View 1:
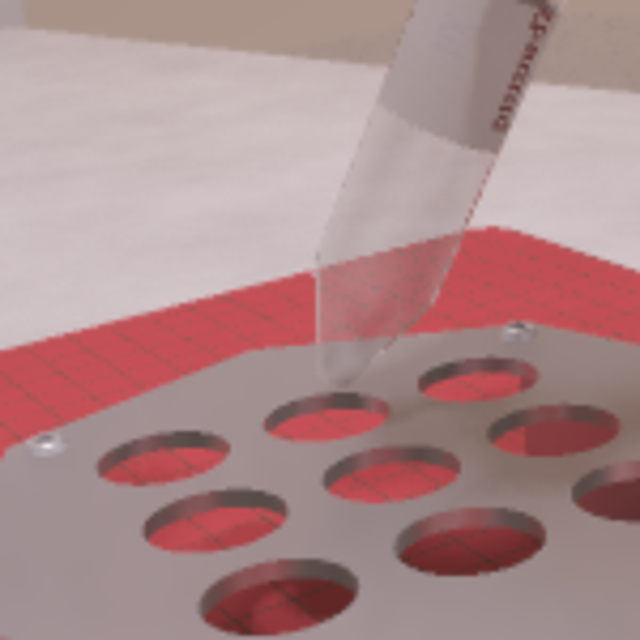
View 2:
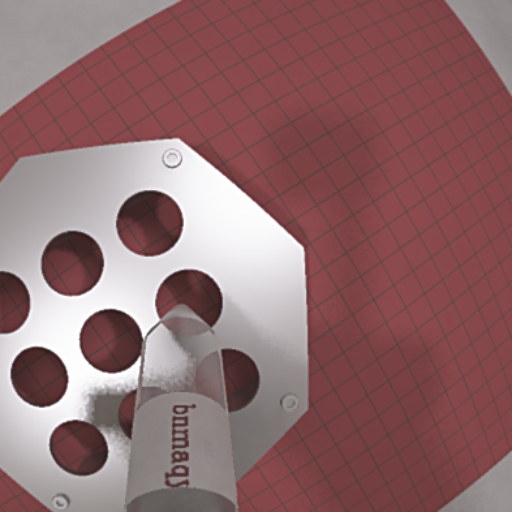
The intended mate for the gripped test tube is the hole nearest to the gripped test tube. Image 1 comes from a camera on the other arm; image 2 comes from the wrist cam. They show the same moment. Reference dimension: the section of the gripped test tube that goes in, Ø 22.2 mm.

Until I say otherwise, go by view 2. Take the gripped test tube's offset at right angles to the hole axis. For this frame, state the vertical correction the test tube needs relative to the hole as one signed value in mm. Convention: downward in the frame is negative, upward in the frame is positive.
+2 mm
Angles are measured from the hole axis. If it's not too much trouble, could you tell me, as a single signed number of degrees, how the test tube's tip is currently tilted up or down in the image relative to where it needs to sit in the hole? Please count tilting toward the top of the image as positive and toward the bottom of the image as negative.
+28°
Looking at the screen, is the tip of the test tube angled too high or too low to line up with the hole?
Too high
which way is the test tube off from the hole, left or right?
left
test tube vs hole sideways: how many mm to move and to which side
2 mm, right
